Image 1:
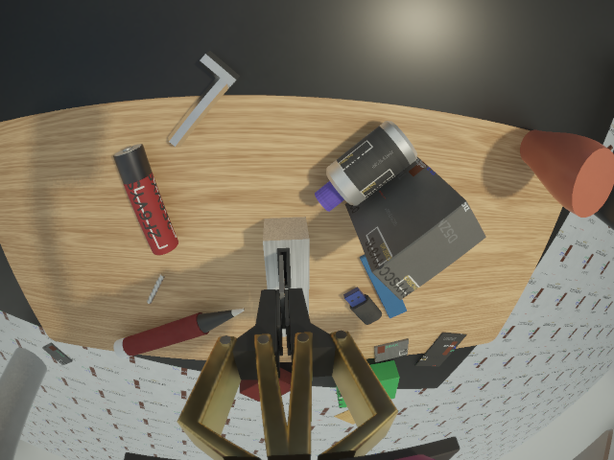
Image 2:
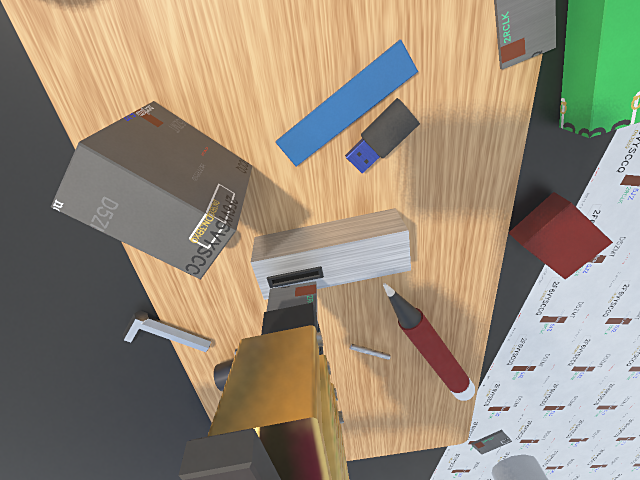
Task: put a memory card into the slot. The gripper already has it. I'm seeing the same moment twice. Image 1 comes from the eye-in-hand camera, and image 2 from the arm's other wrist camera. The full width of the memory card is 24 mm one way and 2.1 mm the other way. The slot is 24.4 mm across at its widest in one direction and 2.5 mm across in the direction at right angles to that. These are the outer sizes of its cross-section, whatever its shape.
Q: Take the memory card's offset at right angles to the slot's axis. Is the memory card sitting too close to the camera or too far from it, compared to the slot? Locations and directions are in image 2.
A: Too far
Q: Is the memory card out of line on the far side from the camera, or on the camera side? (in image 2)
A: On the far side from the camera, 2 mm.
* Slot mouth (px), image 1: (284, 270)
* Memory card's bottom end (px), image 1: (282, 273)
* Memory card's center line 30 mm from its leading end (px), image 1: (282, 309)
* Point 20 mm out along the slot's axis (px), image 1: (285, 293)
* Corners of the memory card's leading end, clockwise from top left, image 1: (279, 255), (282, 254), (284, 289), (281, 289)
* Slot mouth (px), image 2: (295, 278)
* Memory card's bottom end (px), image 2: (293, 286)
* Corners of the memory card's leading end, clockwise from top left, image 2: (269, 288), (316, 280), (316, 284), (270, 291)
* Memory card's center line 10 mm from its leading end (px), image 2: (292, 299)
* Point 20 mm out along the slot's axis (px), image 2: (296, 304)
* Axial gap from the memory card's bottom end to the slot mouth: 4 mm
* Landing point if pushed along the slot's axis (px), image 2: (293, 280)
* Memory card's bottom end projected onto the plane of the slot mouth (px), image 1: (281, 268)
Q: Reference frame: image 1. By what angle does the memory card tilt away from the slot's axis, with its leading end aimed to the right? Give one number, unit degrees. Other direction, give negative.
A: 0
